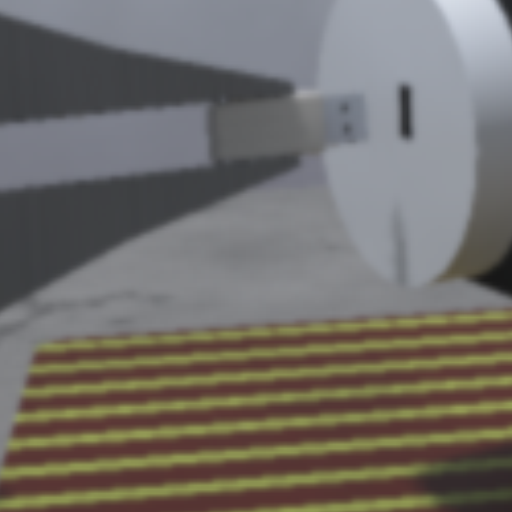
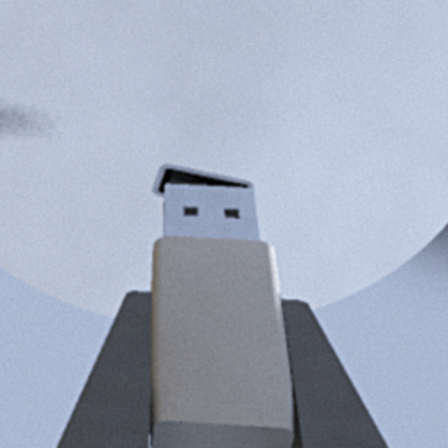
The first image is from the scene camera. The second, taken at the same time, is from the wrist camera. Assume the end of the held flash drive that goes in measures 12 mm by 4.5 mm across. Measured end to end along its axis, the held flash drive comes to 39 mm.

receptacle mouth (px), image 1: [405, 111]
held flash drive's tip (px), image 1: [363, 116]
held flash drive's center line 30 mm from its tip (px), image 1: [250, 129]
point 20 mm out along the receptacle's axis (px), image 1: [334, 121]
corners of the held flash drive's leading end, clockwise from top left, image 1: [357, 92], [365, 91], [369, 140], [362, 141]
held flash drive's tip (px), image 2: [208, 197]
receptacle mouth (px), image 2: [202, 188]
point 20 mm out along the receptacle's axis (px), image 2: [202, 291]
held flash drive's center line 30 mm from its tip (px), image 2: [217, 371]
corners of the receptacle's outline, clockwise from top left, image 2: [165, 166], [249, 185], [238, 209], [156, 191]
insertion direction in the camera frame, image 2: [0.09, -0.68, 0.72]
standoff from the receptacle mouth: 9 mm
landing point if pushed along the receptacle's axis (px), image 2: [207, 156]
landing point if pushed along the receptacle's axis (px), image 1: [393, 112]
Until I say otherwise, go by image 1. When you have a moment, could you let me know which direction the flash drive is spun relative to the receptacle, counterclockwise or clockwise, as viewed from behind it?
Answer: Counterclockwise
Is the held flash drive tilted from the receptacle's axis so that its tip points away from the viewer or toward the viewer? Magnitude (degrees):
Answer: toward, 4°
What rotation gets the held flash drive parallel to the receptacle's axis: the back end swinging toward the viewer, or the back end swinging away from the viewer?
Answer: toward
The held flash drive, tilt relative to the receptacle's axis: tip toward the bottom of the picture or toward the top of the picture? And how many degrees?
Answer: down, 1°
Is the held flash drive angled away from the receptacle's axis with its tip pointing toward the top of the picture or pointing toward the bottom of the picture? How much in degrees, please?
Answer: down, 1°
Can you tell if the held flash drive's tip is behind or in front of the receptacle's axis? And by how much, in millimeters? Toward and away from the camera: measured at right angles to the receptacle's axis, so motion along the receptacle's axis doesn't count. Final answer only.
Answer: behind, 6 mm
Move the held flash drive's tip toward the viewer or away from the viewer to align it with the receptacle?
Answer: toward
